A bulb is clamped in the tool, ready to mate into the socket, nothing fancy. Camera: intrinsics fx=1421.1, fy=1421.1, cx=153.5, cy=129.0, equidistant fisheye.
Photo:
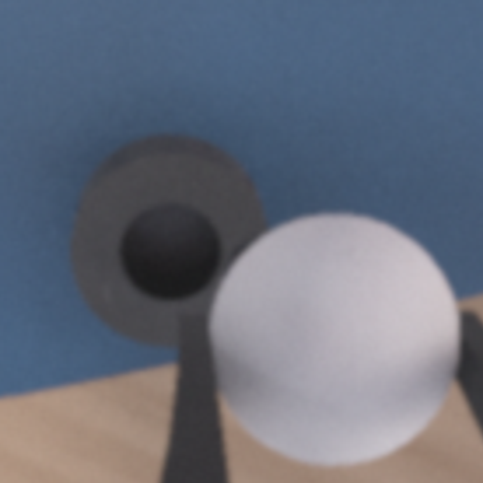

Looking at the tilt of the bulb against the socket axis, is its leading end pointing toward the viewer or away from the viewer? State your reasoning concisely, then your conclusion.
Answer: Leading end at [269, 282]
30 mm back along its center line: [344, 348]
If it were straight, that would be at [294, 372]
The difference has a component of 14.3 px toward the viewer
At about 9.7 px/mm, that's 14.3 / 9.7 = 1.5 mm
Its tail end leans asin(1.5 / 30) = 3° that way, so its leading end points away from the viewer
Answer: away

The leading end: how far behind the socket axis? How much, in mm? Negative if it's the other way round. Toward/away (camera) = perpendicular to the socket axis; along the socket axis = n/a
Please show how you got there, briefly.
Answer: Leading end at [269, 282], socket at [170, 252]
Gap along the axis ≈ 12.3 mm
Pushed straight in, it lands at [261, 253]
Its miss has a component of 14.7 px away from the viewer
Scale that way ≈ 7.73 px/mm
Offset = 14.7 / 7.73 = 1.9 mm
Answer: 1.9

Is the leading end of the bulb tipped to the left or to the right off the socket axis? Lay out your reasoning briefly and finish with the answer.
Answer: Leading end at [269, 282]
30 mm back along its center line: [344, 348]
If it were straight, that would be at [294, 372]
The difference has a component of 53.1 px to the right
At about 10.4 px/mm, that's 53.1 / 10.4 = 5.1 mm
Its tail end leans asin(5.1 / 30) = 10° that way, so its leading end points to the left
Answer: left

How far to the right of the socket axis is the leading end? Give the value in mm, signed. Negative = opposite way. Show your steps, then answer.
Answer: Leading end at [269, 282], socket at [170, 252]
Gap along the axis ≈ 12.3 mm
Pushed straight in, it lands at [261, 253]
Its miss has a component of 90.0 px to the right
Scale that way ≈ 8.05 px/mm
Offset = 90.0 / 8.05 = 11.2 mm
Answer: 11.2
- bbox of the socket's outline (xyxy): [119, 203, 221, 301]
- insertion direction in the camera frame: [0.00, -0.19, 0.98]
